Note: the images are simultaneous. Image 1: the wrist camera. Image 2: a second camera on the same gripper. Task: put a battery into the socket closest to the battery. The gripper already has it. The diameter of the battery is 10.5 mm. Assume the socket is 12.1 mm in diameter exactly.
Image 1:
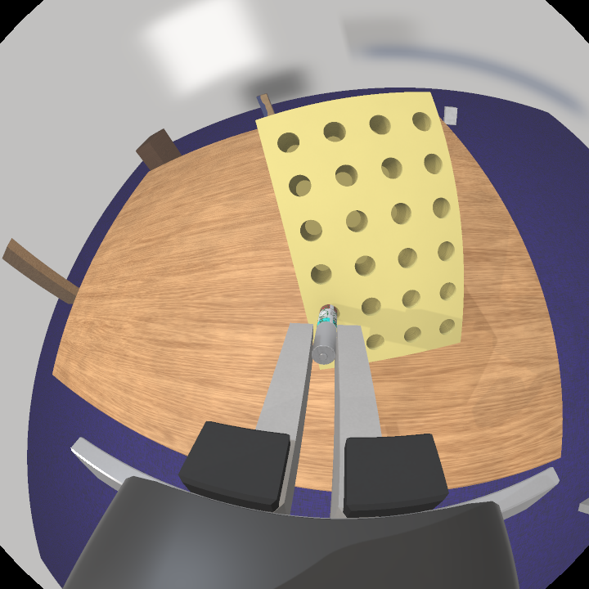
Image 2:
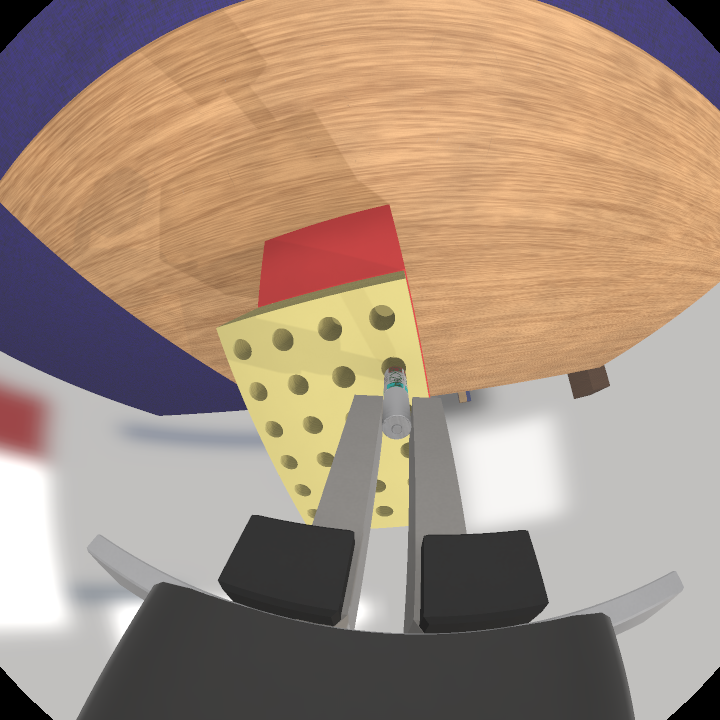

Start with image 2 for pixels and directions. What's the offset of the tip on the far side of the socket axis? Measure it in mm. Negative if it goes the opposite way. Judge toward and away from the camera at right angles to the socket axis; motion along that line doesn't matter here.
2.7

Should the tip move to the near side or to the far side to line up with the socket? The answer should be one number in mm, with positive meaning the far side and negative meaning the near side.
-2.7

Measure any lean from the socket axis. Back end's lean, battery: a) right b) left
a

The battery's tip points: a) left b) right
a
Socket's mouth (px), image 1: (329, 314)
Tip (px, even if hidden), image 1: (328, 312)
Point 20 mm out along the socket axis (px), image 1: (329, 330)
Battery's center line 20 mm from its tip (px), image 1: (326, 328)
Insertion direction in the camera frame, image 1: [0.13, -0.36, 0.92]
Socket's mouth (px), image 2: (393, 368)
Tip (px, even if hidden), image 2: (395, 376)
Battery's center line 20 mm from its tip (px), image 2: (395, 395)
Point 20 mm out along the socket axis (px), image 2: (392, 386)
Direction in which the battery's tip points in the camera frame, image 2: [0.09, -0.36, 0.93]
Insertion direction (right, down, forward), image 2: [0.13, -0.36, 0.92]
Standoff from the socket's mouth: 2.9 mm
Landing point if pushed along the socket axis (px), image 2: (395, 373)
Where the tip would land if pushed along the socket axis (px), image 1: (328, 310)

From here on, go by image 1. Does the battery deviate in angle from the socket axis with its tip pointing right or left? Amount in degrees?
2° right

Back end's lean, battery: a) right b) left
b

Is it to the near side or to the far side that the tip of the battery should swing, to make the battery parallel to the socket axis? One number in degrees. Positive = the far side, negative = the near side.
0
